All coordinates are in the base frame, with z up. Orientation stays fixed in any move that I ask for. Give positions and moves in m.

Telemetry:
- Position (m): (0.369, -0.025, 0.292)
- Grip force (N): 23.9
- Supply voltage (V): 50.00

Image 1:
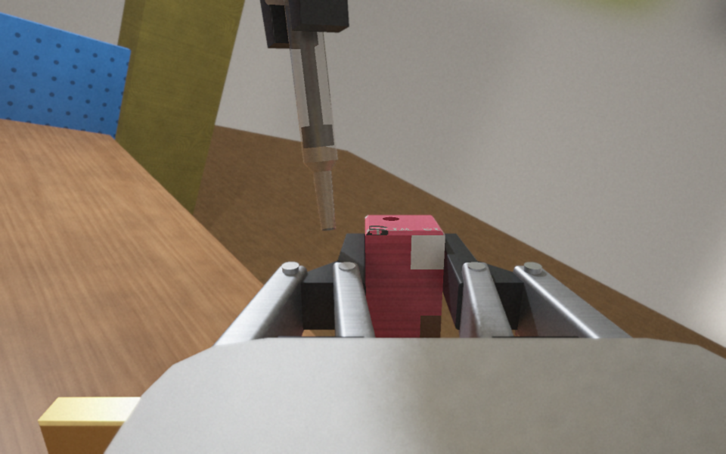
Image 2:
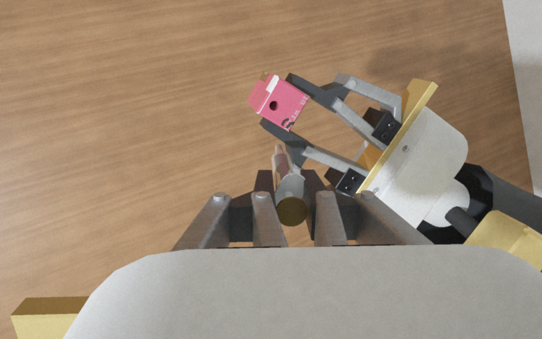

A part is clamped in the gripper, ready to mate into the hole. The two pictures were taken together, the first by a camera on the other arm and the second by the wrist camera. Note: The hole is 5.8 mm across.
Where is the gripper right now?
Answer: (0.369, -0.025, 0.292)
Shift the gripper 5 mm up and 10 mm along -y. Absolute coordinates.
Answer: (0.369, -0.035, 0.297)
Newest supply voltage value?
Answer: 50.00 V
